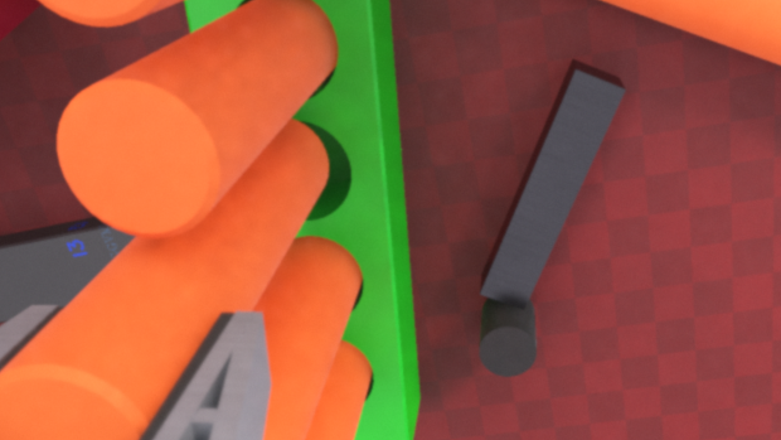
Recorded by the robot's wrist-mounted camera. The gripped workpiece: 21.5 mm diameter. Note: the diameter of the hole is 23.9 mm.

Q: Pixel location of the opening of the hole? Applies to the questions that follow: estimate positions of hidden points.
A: (300, 172)
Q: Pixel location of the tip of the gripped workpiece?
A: (282, 161)
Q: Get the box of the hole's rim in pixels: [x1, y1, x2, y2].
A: [248, 120, 351, 220]
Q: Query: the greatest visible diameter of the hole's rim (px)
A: 107 px
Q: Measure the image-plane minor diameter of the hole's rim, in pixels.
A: 95 px
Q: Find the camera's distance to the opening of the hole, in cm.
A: 20.3 cm
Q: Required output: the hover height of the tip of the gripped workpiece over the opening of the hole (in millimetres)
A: 1.6 mm
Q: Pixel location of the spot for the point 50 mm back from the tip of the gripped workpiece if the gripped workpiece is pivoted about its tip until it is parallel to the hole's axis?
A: (215, 248)
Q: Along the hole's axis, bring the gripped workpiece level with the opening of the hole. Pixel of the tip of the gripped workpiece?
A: (284, 159)
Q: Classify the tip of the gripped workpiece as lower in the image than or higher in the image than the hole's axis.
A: higher
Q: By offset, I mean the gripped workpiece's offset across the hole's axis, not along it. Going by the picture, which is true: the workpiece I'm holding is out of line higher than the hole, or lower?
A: higher
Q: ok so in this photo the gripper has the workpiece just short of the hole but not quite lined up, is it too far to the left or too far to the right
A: too far to the left
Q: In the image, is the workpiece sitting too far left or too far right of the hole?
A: Left
